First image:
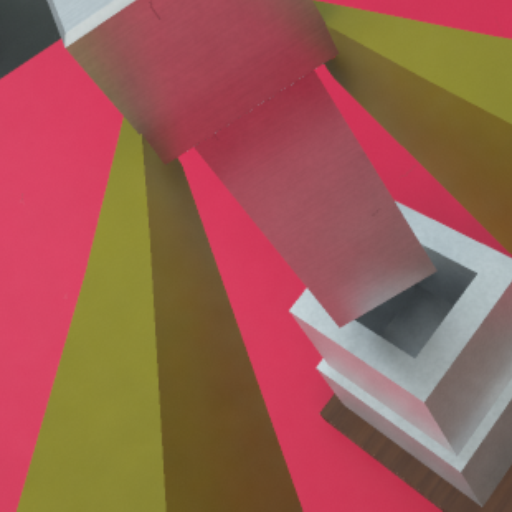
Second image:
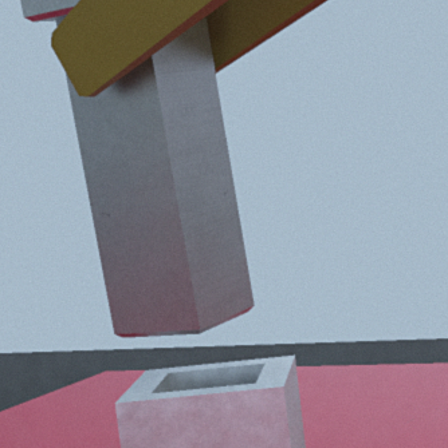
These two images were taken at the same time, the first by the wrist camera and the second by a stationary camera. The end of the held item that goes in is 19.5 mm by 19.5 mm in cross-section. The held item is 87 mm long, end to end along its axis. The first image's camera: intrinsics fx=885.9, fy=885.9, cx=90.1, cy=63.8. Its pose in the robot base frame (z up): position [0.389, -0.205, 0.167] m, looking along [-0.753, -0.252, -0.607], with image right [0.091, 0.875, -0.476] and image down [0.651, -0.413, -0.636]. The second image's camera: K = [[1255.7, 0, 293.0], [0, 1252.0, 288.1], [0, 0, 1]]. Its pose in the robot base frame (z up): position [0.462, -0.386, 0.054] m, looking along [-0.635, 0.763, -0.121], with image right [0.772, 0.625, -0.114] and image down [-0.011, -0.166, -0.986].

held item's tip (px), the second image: (186, 324)
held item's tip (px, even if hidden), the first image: (363, 261)
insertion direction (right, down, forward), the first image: [0.48, 0.64, 0.61]
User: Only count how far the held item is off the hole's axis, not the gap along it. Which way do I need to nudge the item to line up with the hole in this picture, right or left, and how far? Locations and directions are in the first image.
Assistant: Right, 4 mm
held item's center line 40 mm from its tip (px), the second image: (149, 116)
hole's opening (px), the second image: (210, 377)
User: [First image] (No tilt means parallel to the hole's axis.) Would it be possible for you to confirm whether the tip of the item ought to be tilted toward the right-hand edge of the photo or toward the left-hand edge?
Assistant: It ought to be tilted toward the left-hand edge.
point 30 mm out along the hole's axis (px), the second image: (191, 224)
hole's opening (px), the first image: (400, 288)
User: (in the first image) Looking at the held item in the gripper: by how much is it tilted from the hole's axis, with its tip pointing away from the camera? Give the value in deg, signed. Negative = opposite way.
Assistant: -1
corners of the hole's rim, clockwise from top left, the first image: (387, 226), (477, 273), (415, 358), (328, 303)
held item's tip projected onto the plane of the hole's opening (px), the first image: (380, 290)
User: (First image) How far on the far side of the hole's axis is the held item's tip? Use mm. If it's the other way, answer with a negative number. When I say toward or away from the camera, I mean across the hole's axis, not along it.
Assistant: 1
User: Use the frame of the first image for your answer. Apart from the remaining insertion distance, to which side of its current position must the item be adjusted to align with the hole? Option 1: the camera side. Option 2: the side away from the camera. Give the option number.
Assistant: 1
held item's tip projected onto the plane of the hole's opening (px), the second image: (193, 381)
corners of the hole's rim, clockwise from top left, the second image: (168, 372), (265, 363), (255, 383), (150, 393)
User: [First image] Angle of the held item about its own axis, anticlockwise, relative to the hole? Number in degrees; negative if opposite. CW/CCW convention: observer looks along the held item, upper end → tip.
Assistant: -25
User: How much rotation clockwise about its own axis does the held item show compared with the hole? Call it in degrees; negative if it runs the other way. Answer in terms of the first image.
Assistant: 25
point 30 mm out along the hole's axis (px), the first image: (353, 202)
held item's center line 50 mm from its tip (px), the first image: (248, 98)
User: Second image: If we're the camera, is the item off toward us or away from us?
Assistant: toward us
